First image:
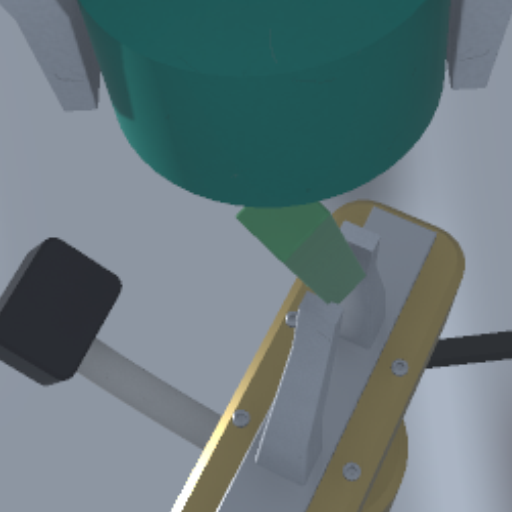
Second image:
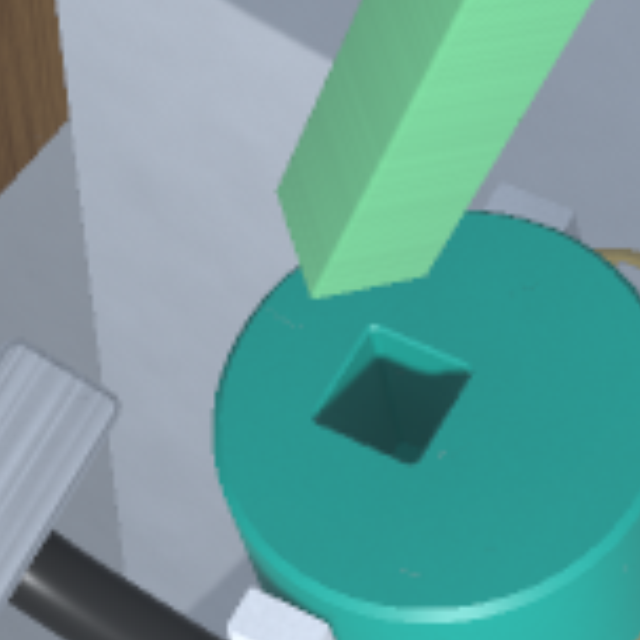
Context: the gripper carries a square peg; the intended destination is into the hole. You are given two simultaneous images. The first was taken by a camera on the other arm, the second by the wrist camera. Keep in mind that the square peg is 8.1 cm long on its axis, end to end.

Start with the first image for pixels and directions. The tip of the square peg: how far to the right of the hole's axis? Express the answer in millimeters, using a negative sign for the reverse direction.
-0.2
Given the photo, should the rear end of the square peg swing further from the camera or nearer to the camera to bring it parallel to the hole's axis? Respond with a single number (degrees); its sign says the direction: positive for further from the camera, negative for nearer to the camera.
-21
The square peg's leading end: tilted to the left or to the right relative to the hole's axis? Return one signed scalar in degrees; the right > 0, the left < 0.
-7
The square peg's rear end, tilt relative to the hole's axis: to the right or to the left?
Right
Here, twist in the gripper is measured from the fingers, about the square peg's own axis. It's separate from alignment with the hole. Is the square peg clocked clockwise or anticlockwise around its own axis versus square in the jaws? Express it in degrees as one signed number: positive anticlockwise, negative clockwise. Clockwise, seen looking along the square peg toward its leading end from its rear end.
20
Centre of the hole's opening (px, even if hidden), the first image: (266,99)
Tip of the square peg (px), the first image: (282,214)
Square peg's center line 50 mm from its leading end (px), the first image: (317,257)
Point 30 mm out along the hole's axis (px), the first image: (283,214)
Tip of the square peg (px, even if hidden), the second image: (350,233)
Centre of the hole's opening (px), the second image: (392,393)
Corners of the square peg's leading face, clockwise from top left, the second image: (280,193), (386,174), (421,273), (313,296)
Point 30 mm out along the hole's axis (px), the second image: (351,231)
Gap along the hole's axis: 29.8 mm
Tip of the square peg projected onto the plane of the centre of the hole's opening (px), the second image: (391,394)
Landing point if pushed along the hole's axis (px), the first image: (265,99)
